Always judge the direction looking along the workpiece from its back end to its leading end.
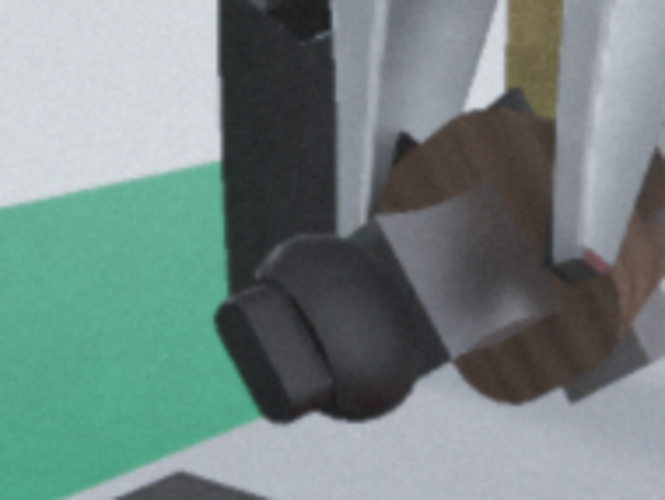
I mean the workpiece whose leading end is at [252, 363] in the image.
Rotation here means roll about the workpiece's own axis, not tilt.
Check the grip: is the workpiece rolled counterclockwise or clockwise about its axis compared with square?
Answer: clockwise
